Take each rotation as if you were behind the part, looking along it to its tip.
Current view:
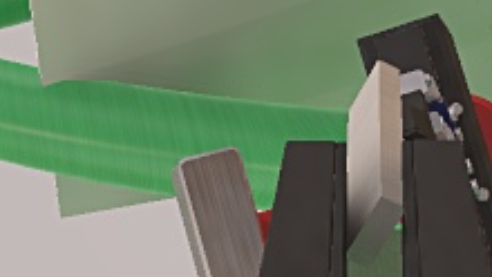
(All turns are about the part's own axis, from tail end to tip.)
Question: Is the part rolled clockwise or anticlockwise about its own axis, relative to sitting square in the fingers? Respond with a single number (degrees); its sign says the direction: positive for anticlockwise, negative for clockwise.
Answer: -28
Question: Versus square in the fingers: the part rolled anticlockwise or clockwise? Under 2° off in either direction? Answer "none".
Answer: Clockwise
